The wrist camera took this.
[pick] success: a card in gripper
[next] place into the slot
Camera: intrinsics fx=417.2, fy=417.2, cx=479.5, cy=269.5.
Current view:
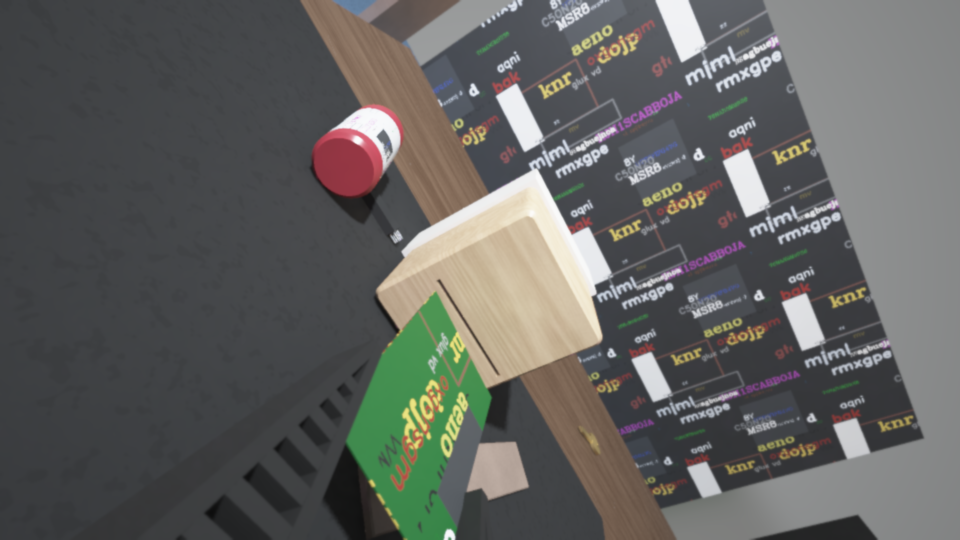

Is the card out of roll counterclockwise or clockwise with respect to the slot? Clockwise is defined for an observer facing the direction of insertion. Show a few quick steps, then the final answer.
Across its tip, its midline runs from (436, 293) to (489, 394)
Matched to the slot, that would run from (433, 294) to (492, 393)
So it's rolled about 3° clockwise
=> Clockwise
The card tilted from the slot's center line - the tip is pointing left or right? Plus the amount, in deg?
4 degrees right
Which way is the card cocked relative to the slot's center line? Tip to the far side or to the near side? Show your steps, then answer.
Tip at (463, 345)
50 mm back along its center line: (430, 416)
If it were straight, that would be at (437, 427)
The difference has a component of 7.9 px to the near side
At about 2.45 px/mm, that's 7.9 / 2.45 = 3.2 mm
Its back end leans asin(3.2 / 50) = 4° that way, so its tip points to the far side
=> Far side
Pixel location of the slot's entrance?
(469, 329)
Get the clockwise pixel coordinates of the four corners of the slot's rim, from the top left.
(435, 281), (440, 279), (500, 375), (496, 376)
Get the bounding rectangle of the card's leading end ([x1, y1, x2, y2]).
[435, 293, 490, 395]
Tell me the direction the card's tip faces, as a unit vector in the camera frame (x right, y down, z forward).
[0.18, -0.28, 0.94]
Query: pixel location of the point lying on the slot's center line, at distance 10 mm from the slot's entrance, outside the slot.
(465, 341)
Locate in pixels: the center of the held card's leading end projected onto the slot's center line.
(465, 343)
